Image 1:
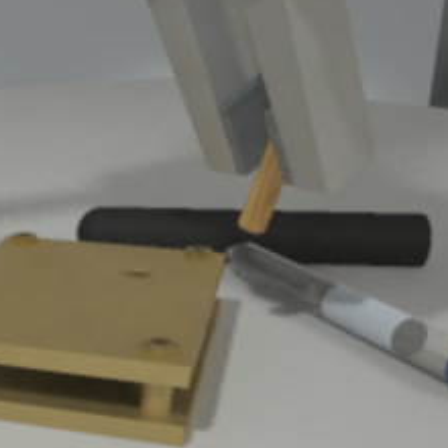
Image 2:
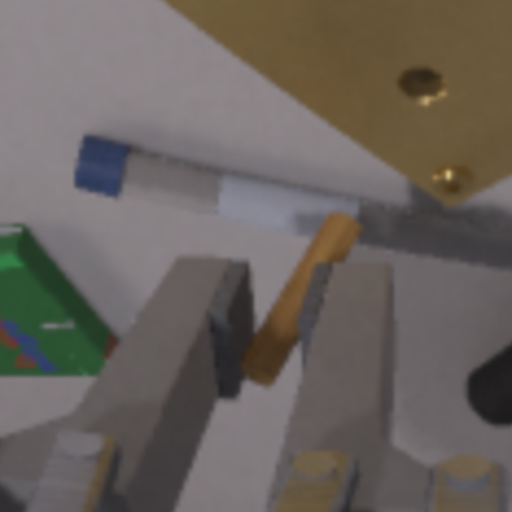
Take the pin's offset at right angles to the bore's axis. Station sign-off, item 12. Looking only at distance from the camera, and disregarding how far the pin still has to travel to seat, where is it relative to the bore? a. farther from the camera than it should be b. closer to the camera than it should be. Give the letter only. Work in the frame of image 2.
a

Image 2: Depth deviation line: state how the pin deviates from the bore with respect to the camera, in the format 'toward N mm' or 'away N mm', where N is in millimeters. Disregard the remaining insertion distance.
away 21.0 mm

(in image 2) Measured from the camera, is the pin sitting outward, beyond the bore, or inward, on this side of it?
Outward

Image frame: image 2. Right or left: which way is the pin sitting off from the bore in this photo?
left

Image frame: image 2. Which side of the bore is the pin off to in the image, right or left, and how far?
Left, 9.7 mm

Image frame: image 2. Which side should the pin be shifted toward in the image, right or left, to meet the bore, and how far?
Right, 9.7 mm

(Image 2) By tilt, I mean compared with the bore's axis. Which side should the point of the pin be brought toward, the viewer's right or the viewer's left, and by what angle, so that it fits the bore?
The viewer's left, 20°
